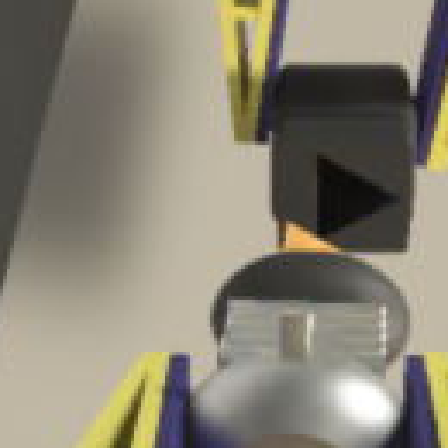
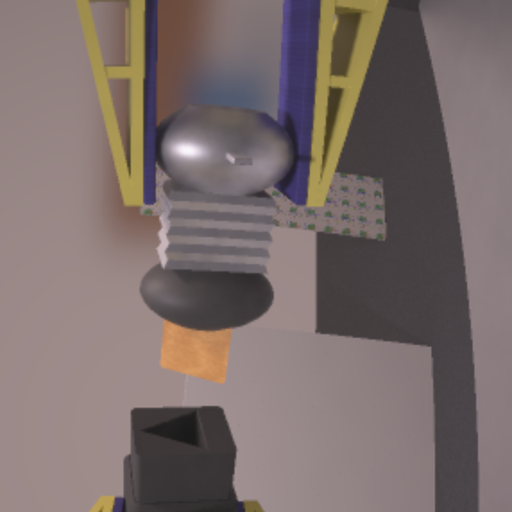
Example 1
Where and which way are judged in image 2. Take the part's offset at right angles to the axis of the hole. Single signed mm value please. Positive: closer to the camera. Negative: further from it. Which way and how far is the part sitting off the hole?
-7
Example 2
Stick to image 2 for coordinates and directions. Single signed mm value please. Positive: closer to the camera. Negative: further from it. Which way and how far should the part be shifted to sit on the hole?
7
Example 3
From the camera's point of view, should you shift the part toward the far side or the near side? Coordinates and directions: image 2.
The near side
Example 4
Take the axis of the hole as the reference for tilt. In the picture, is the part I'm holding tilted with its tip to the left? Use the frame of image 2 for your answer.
Yes
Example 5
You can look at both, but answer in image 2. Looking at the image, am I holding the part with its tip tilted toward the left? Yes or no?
Yes
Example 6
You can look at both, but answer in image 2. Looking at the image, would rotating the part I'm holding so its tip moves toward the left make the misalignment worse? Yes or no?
Yes
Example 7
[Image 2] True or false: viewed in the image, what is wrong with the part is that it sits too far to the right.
True
